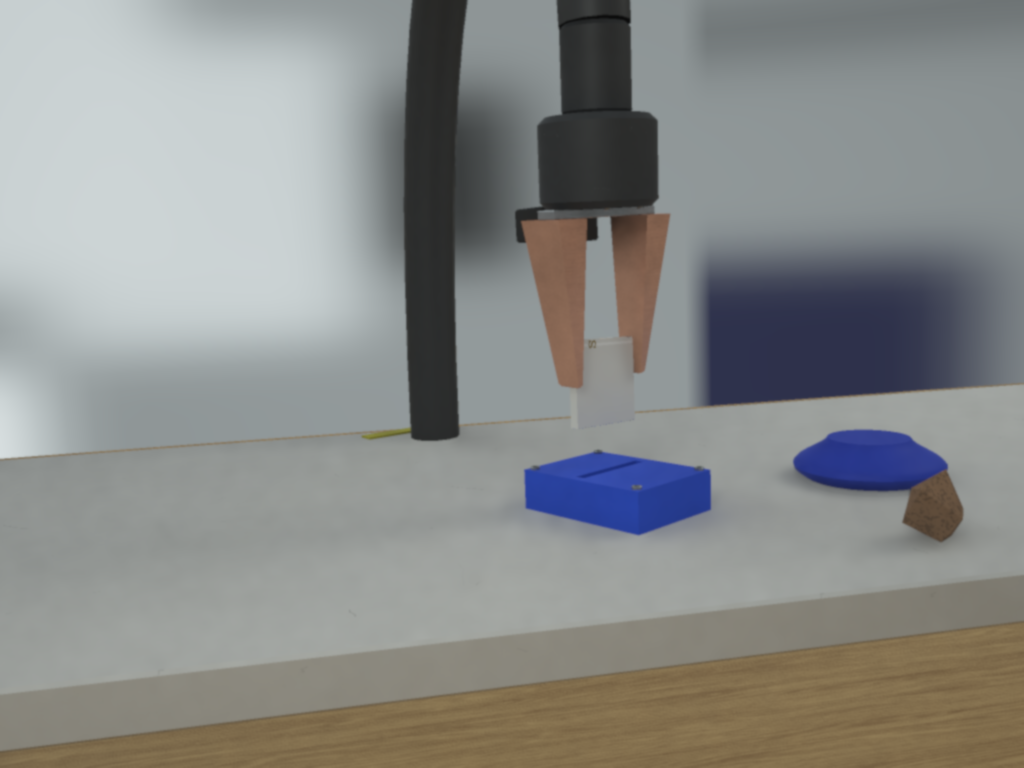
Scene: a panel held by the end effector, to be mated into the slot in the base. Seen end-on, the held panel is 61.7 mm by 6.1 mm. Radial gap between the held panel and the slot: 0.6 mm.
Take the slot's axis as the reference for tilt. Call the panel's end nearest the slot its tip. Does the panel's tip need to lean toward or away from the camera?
It needs to lean away from the camera.

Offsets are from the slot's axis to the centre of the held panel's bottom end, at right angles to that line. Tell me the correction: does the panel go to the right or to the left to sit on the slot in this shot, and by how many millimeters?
To the right, 3.9 millimeters

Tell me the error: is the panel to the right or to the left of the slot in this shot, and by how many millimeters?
To the left, 3.9 millimeters

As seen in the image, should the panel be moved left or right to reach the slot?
Right
